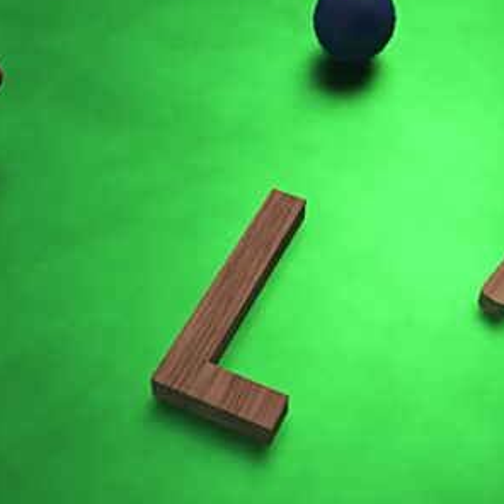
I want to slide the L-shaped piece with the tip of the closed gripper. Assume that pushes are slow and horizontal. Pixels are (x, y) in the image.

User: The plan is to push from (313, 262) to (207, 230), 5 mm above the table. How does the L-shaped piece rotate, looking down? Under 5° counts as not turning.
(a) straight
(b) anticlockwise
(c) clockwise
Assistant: b
